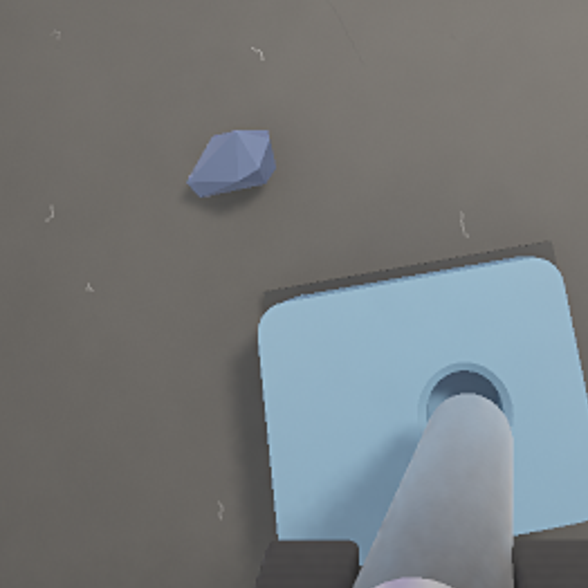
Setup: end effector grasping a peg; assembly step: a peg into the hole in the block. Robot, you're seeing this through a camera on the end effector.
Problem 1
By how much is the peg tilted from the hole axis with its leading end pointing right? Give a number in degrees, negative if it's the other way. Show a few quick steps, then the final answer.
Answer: Leading end at [469, 438]
50 mm back along its center line: [444, 552]
If it were straight, that would be at [488, 551]
The difference has a component of 44.0 px left
At about 8.7 px/mm, that's 44.0 / 8.7 = 5.1 mm
Its tail end leans asin(5.1 / 50) = 6° that way, so its leading end points right
=> 6
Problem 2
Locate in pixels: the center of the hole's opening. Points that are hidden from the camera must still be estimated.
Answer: [465, 414]
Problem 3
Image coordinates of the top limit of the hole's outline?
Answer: [464, 372]
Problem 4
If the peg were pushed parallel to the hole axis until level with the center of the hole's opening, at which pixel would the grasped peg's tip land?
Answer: [465, 414]
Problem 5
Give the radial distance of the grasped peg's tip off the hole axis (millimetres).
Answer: 0.0 mm
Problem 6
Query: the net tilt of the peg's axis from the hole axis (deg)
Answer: 6°
